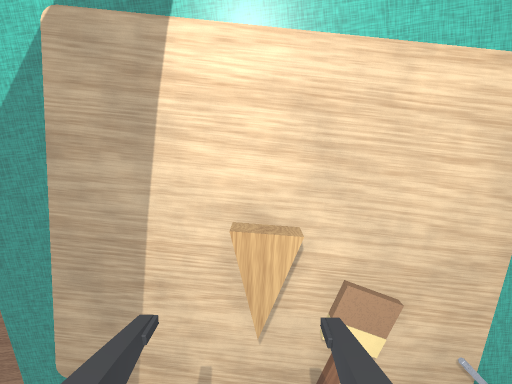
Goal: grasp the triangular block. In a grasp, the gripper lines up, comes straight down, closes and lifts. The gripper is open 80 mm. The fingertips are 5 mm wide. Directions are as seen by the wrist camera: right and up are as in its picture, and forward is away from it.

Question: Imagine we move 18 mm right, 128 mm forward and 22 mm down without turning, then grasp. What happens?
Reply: The fingers miss it, and close on air.

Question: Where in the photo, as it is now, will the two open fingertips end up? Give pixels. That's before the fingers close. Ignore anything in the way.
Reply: (225, 277) and (306, 278)
